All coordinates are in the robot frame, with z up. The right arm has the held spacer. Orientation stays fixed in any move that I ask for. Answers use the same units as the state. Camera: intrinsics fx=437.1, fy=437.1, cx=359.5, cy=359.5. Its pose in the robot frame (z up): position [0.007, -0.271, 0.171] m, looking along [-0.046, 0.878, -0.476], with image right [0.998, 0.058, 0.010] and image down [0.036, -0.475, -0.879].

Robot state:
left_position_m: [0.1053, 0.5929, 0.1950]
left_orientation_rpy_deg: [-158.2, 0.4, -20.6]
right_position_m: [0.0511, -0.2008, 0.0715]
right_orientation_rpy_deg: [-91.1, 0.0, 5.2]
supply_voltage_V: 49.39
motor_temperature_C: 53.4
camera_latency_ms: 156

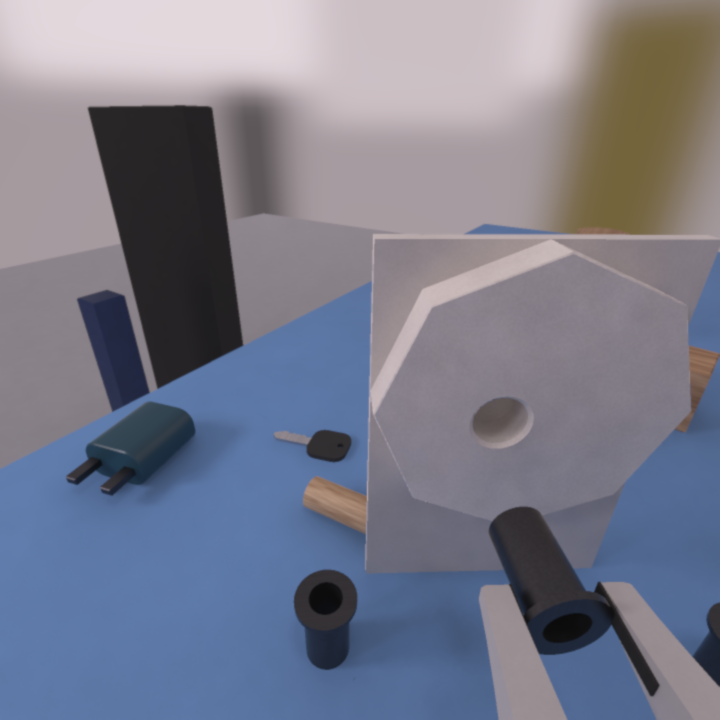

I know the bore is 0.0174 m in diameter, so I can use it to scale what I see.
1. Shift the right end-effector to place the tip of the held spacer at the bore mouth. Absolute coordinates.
[0.0487, -0.1789, 0.0916]
